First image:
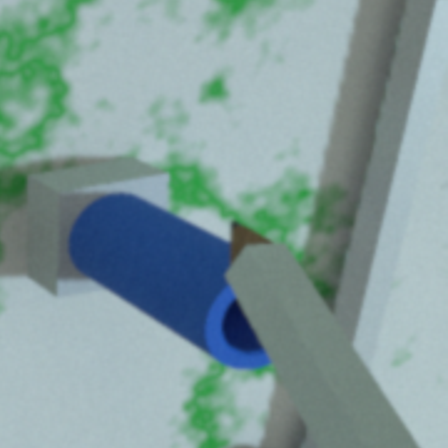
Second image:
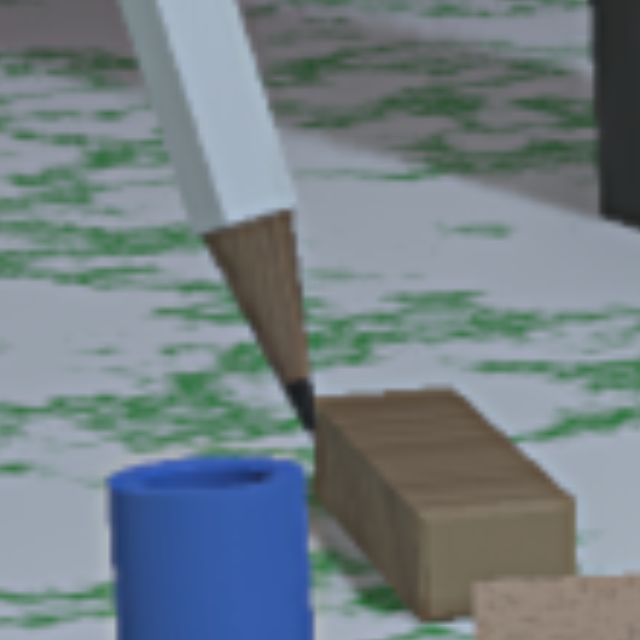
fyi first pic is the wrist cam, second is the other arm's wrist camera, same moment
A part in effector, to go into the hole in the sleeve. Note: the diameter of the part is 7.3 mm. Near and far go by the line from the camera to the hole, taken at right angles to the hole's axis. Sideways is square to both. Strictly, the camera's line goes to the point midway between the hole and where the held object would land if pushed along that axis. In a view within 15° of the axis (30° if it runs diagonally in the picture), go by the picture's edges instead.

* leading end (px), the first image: (233, 223)
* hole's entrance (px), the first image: (258, 319)
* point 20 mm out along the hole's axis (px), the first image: (362, 378)
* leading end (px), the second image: (312, 433)
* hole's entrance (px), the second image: (205, 475)
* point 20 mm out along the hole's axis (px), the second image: (185, 161)
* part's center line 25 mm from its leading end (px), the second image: (198, 66)
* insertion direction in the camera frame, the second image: [0.02, 0.97, 0.24]
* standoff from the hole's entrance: 0.3 mm
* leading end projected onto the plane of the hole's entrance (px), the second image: (312, 437)
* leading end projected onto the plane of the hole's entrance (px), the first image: (232, 222)

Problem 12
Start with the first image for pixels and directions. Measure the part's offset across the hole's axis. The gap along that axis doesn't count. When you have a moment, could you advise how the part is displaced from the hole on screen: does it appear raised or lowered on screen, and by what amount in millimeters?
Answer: Raised, 7.9 mm

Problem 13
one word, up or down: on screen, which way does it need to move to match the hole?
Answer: down

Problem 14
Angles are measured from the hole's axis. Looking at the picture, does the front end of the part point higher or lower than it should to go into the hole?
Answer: higher

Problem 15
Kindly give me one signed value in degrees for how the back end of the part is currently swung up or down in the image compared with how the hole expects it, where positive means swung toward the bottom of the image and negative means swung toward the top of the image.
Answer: +13°

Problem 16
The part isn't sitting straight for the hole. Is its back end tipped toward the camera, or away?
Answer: Toward

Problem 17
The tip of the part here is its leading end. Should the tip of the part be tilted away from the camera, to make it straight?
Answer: No

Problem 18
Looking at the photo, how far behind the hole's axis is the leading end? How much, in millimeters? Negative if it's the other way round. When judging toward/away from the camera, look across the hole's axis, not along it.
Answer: -10.2

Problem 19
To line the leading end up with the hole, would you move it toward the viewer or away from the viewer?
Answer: away

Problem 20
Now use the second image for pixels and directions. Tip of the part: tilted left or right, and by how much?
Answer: Right by 14°

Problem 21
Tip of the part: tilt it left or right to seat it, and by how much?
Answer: Left by 14°
